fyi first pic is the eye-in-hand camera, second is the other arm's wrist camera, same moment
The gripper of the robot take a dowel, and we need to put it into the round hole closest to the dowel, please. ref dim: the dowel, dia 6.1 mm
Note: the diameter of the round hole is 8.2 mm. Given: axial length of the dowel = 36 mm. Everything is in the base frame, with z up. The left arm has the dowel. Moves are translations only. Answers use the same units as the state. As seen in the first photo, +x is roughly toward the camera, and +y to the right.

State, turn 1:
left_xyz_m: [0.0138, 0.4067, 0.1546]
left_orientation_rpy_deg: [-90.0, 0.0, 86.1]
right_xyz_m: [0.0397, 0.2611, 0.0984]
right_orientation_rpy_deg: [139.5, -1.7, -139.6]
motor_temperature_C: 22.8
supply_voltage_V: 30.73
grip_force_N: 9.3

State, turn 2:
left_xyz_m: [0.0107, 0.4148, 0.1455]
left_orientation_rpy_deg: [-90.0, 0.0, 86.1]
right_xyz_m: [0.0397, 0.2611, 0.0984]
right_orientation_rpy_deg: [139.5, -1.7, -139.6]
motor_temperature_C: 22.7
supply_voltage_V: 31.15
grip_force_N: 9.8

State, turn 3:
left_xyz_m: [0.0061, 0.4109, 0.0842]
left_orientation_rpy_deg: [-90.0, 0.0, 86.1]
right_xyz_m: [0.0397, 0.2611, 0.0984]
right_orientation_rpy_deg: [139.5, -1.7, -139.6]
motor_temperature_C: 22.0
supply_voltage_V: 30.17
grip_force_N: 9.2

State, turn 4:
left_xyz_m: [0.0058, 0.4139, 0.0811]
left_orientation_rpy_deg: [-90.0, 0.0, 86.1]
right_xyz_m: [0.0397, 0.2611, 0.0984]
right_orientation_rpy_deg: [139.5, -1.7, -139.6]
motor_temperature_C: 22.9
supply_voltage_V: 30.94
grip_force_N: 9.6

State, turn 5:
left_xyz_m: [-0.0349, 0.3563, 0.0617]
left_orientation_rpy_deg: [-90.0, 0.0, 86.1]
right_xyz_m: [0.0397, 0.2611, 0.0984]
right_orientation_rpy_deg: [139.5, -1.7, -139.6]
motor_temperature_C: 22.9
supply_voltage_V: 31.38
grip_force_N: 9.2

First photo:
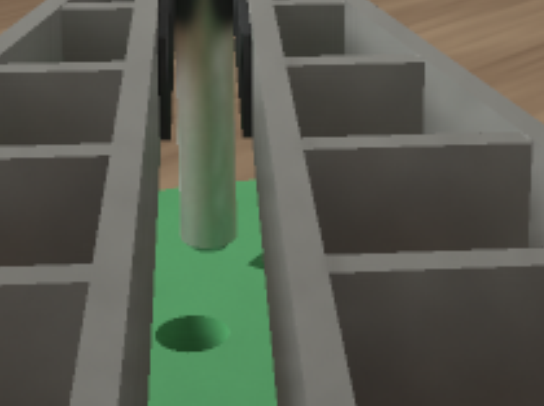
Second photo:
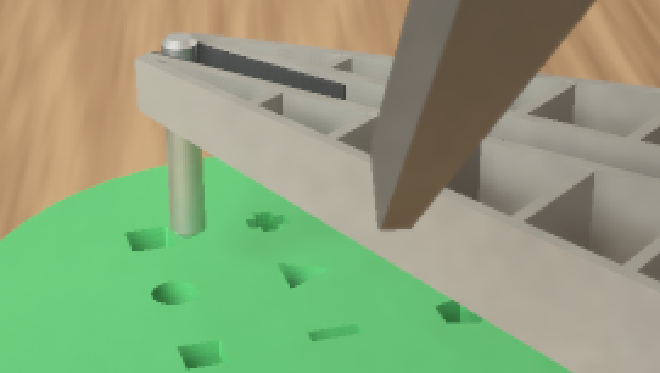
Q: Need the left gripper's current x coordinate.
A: -0.0349 m
